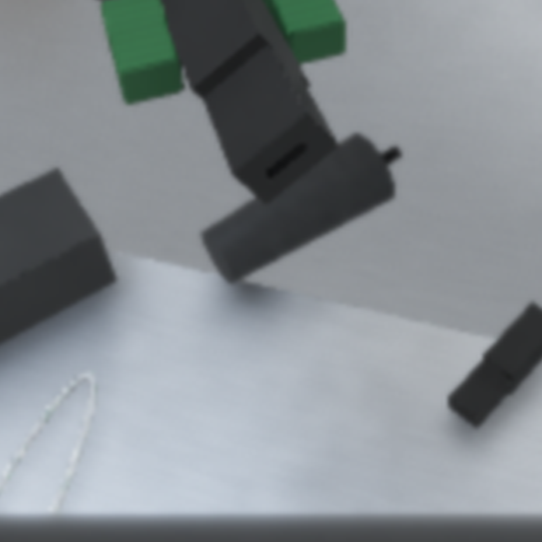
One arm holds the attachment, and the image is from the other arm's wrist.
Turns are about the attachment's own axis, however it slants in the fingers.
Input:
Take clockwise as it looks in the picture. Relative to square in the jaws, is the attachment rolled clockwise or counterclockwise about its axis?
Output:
Counterclockwise

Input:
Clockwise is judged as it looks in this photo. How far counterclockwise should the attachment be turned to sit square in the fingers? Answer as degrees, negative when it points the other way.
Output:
-31.4
